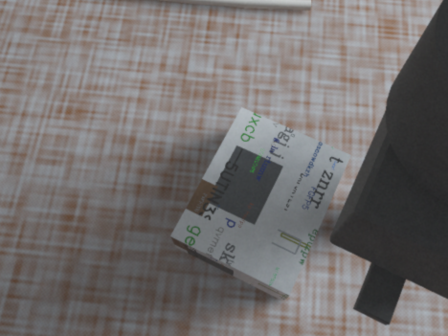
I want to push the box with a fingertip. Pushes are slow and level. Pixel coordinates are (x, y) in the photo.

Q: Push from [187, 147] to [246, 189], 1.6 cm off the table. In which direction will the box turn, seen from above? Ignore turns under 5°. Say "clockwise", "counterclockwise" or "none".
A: none
